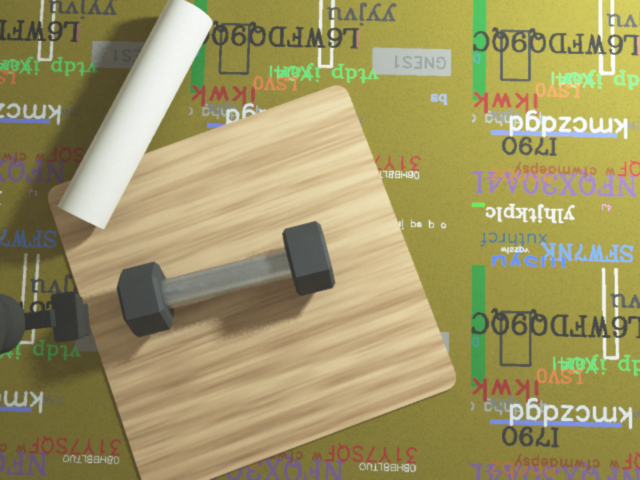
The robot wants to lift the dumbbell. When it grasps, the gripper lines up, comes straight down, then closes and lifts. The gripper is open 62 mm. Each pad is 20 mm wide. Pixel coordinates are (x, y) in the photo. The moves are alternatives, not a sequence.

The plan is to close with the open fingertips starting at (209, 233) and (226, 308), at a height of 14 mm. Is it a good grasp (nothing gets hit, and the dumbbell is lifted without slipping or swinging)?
Yes

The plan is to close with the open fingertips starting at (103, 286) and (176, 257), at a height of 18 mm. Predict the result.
It swings in the fingers, since they grip too far from its center of mass.

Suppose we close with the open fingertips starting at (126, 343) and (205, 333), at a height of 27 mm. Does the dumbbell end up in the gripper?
No
